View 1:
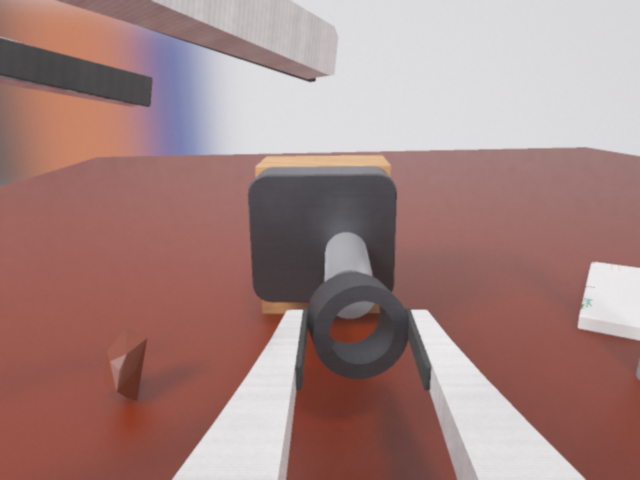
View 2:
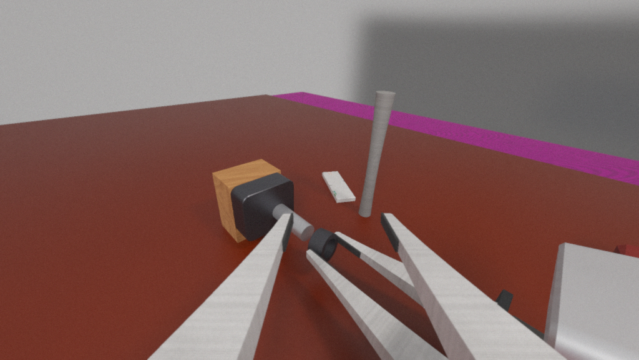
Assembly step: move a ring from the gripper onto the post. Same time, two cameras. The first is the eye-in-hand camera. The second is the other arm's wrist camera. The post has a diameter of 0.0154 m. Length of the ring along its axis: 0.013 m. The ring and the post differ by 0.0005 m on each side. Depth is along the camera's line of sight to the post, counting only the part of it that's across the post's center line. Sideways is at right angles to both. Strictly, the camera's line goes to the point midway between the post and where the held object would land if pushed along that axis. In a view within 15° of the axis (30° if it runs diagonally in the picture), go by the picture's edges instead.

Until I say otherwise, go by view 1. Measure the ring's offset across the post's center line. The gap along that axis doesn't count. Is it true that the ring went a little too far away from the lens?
Yes
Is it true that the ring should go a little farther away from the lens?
No
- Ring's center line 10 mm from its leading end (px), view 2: [326, 246]
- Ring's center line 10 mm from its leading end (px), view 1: [359, 328]
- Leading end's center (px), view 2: [316, 241]
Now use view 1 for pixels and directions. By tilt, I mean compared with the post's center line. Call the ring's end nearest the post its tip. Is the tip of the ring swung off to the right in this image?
No.
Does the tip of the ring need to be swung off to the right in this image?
Yes.
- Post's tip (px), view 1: [350, 294]
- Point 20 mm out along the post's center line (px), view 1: [352, 324]
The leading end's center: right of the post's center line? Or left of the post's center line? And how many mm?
Left, 0.3 mm
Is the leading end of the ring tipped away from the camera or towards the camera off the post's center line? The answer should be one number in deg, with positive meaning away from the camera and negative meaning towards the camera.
4
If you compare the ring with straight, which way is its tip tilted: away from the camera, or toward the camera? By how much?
Away from the camera, 4 degrees
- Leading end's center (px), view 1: [350, 315]
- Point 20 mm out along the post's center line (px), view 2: [323, 246]
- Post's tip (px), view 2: [307, 233]
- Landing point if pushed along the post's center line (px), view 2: [307, 234]
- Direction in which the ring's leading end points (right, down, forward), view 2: [-0.81, -0.25, 0.54]
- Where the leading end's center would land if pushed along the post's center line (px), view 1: [349, 298]
